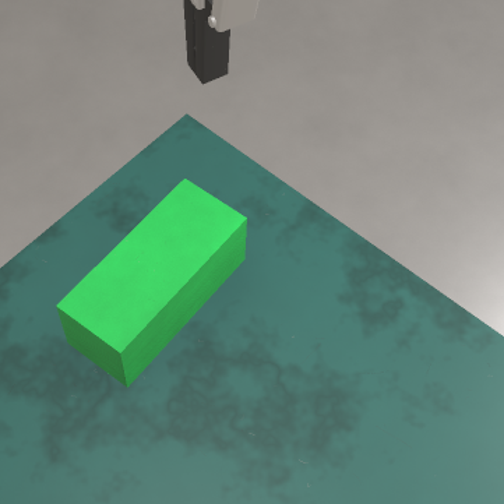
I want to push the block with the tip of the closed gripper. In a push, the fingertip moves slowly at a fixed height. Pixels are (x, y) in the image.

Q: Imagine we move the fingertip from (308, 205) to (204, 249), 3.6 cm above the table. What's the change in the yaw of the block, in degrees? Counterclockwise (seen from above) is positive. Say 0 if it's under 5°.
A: 0
